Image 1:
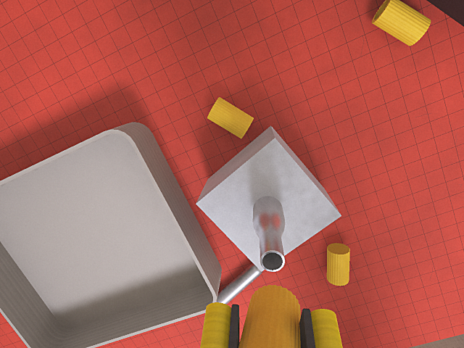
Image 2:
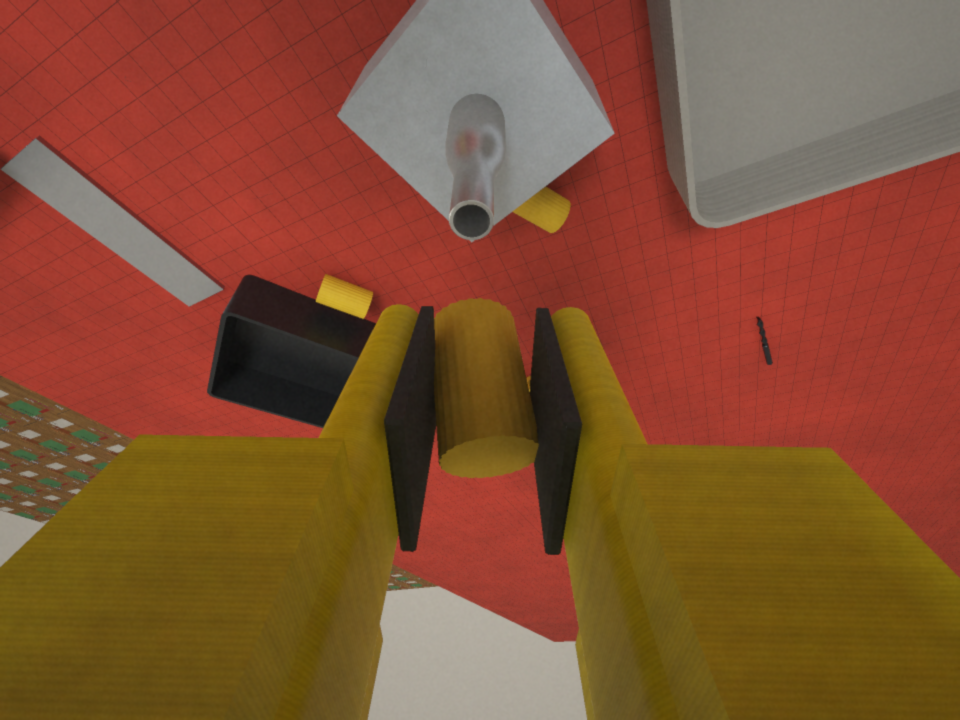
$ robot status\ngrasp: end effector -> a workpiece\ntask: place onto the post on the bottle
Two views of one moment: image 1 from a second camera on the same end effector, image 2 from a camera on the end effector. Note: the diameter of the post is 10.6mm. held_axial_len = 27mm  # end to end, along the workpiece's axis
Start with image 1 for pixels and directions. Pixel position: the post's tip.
(272, 261)

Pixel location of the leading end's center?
(274, 307)

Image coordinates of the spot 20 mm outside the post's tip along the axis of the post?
(275, 293)

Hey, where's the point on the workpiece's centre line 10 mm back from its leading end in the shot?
(272, 329)

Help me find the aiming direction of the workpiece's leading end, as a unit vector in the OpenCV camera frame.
[0.21, -0.22, 0.95]

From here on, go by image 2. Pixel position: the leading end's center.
(472, 327)

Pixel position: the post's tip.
(471, 221)

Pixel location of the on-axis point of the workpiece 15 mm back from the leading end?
(481, 393)

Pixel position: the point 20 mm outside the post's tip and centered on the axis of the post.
(468, 276)

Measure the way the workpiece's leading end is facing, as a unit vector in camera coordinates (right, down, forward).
[-0.12, -0.81, 0.57]

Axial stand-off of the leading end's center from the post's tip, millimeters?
31 mm

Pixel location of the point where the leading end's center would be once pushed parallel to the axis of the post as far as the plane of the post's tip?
(476, 234)

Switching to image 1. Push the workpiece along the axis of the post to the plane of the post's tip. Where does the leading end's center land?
(270, 254)

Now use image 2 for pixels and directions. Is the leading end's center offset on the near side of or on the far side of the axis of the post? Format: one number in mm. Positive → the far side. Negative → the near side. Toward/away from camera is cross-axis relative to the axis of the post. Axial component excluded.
3

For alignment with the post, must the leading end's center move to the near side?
Yes

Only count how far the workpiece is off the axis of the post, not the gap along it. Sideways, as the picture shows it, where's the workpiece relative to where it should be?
Too far right

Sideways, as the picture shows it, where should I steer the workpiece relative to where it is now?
Further left

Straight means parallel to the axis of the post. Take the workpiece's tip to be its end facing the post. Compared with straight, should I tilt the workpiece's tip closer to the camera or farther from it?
Farther from the camera.

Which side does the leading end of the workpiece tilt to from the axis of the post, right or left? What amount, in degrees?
8 degrees left

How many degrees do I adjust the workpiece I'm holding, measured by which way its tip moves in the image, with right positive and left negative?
8°
